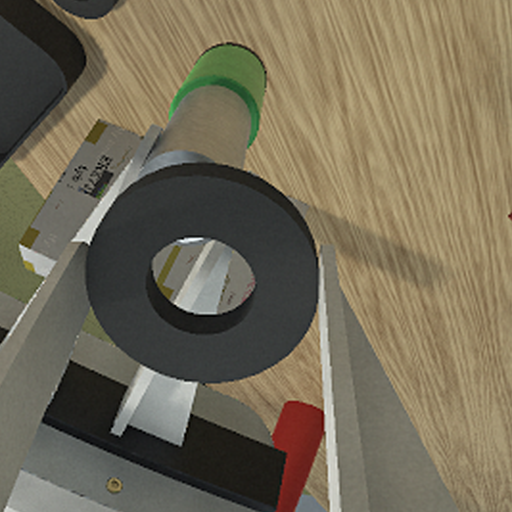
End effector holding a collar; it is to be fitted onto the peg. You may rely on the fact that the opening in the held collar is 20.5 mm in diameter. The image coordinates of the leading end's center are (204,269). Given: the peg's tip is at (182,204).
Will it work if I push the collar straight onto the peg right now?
Not yet. Move the collar 7.6 mm left and 10.7 mm toward the camera. Then slide it straight on.
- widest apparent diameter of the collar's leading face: 225 px
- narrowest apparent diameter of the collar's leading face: 198 px
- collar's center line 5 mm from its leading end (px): (201,282)
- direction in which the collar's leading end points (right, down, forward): [-0.02, -0.45, 0.89]
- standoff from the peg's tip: 2.7 mm
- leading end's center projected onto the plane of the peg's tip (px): (206,262)
